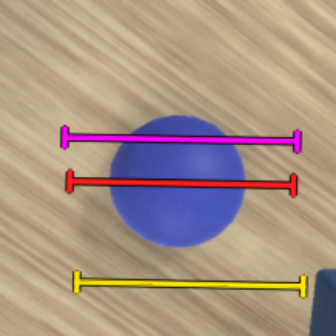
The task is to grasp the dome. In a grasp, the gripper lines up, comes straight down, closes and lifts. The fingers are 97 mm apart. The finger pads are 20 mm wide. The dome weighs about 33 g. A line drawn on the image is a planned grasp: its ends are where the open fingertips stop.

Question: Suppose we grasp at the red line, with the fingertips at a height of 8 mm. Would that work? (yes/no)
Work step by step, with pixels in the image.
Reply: Open fingertips: (69, 181) and (293, 185)
Way in: clear.
The fingers overlap it by 22 mm from their tips.
Width at the pads: 56 mm
Once gripped, the pads press on it about 15° from head-on.
Weight: about 33 g
Center of mass: (181, 188), 1 mm horizontally from the middle of where it's gripped
The pads can hold that.
Answer: yes
